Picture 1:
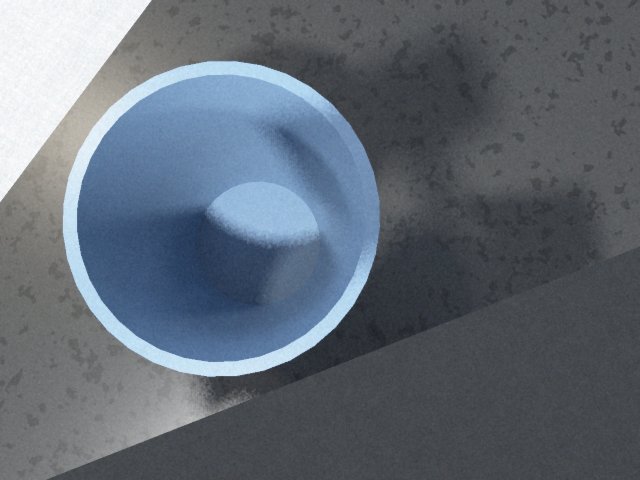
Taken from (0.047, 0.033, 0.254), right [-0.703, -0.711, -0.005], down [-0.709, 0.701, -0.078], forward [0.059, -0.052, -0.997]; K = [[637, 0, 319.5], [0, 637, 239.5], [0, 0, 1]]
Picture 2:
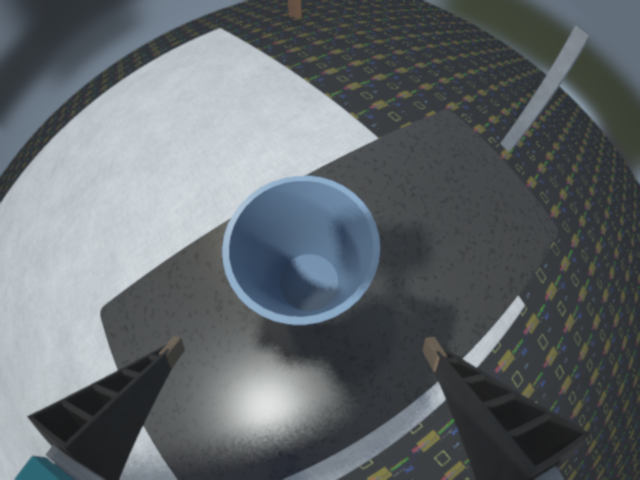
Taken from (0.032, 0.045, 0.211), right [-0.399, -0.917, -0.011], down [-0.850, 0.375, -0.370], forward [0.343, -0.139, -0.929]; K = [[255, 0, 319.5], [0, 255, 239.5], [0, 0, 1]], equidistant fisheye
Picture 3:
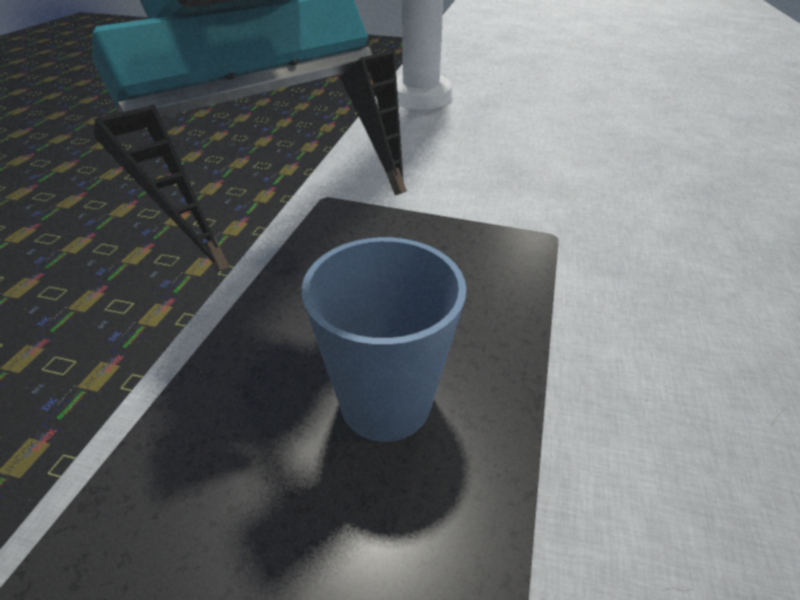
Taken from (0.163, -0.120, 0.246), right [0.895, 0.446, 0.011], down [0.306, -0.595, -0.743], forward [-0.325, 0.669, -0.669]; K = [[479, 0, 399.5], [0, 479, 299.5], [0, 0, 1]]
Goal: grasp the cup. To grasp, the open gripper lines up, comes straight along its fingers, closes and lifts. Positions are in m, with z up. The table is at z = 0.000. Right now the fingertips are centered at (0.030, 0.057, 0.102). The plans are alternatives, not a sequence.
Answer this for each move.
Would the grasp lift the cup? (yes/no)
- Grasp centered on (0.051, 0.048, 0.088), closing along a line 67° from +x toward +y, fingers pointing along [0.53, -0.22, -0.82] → no
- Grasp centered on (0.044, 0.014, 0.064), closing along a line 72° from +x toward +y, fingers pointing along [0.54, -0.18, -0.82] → no
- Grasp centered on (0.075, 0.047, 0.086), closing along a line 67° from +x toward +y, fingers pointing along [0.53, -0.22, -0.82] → yes
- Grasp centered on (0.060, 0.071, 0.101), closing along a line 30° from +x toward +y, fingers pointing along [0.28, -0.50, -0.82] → no
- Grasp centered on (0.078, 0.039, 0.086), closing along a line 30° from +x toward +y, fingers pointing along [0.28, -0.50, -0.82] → yes
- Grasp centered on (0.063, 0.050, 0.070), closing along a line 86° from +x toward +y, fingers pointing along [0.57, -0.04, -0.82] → yes
